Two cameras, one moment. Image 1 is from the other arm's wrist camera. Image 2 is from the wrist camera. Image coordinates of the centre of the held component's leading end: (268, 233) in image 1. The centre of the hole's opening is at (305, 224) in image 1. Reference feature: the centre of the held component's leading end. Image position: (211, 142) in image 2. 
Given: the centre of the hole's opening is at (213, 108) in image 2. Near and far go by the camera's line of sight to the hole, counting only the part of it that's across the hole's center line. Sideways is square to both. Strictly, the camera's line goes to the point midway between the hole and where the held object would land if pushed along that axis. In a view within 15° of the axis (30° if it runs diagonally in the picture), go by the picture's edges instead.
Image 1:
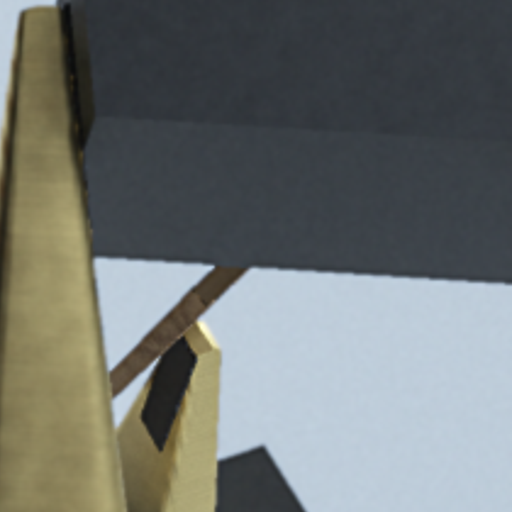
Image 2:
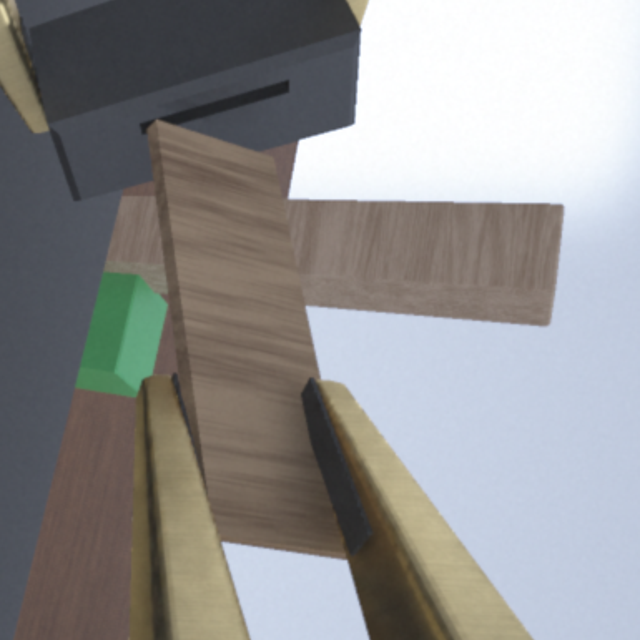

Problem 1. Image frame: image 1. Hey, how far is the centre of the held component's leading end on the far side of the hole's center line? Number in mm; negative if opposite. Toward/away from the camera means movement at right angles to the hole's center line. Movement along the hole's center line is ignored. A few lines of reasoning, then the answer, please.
Image 1: tip at (268, 233), hole at (305, 224)
Image 2: tip at (211, 142), hole at (213, 108)
Let g be the gap along the axis, d the offset away from image 1's camera, and s the offset to the right in image 1
s ≈ -3.2 mm
In image 1 it looks 3.8 mm out along the axis: 0.56 g - 0.83 d - 0.01 s = 3.8
In image 2 it looks 6.6 mm out along the axis: 0.74 g + 0.6 d - 0.32 s = 6.6
Solving: g = 7.2 mm, d = 0.4 mm
So: +0.4

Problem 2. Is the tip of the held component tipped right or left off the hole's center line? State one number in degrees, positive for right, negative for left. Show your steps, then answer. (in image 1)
Tip at (268, 233)
50 mm back along its center line: (151, 349)
If it were straight, that would be at (184, 372)
The difference has a component of 40.6 px left
At about 6.49 px/mm, that's 40.6 / 6.49 = 6.3 mm
Its back end leans asin(6.3 / 50) = 7° that way, so its tip points right
So: +7

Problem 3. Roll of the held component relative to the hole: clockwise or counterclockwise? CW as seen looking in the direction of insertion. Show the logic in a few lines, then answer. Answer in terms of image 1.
Across its tip, its midline runs from (259, 224) to (277, 242)
Matched to the hole, that would run from (267, 222) to (270, 244)
So it's rolled about 43° clockwise
So: clockwise

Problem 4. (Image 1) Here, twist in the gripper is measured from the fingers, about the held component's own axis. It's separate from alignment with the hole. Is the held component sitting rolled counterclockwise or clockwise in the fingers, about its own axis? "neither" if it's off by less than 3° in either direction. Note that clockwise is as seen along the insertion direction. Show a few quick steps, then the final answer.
Across its tip, its midline runs from (259, 224) to (277, 242)
Square in the fingers, that would run from (263, 222) to (274, 244)
So it's rolled about 22° clockwise
So: clockwise
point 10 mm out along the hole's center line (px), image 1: (283, 258)
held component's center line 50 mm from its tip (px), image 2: (248, 355)
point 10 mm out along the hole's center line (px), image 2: (225, 141)
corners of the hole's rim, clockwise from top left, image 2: (139, 123), (289, 79), (289, 92), (142, 135)
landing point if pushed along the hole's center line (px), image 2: (202, 118)
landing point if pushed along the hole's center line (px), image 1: (284, 207)

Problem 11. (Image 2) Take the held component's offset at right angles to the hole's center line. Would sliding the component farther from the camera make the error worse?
Yes

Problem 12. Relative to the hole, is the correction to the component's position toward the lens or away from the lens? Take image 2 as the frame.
Toward the lens
